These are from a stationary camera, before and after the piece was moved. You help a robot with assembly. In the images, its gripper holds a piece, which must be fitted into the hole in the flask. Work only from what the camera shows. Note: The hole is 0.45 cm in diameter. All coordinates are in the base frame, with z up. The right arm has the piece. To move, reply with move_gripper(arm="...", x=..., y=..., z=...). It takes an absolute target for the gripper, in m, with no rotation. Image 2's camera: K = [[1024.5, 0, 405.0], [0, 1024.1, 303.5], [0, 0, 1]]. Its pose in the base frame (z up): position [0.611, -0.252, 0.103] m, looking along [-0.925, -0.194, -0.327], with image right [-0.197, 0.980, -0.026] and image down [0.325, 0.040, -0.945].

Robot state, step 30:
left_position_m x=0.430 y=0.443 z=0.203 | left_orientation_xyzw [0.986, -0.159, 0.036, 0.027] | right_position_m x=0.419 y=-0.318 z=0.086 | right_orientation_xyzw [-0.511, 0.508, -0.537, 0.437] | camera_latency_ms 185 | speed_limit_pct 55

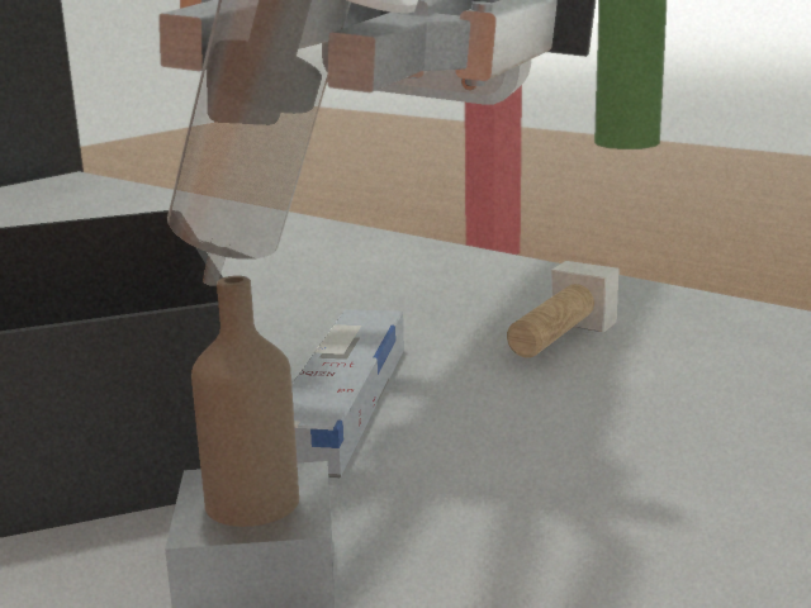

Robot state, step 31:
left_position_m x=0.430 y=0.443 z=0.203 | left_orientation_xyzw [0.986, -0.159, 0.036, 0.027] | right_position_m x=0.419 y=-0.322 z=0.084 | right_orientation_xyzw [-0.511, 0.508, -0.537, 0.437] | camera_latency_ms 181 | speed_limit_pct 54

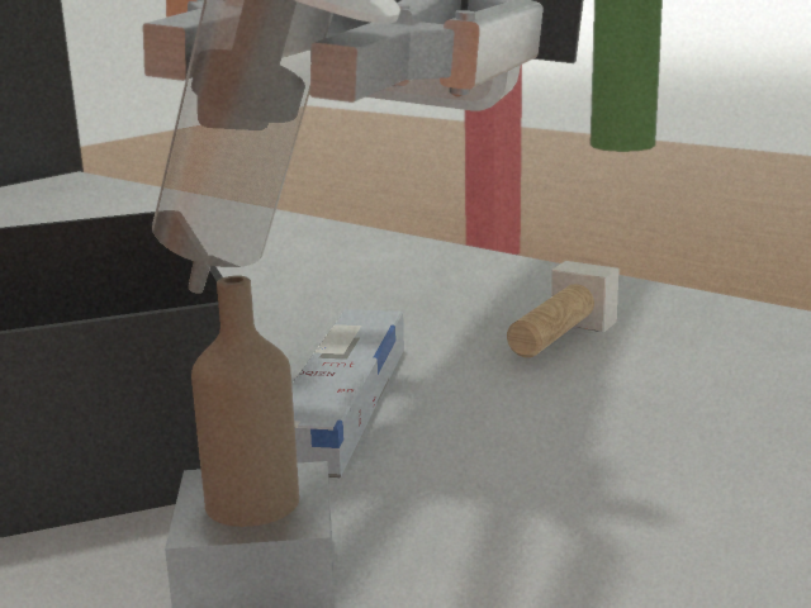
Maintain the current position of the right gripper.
move_gripper(arm="right", x=0.419, y=-0.322, z=0.084)
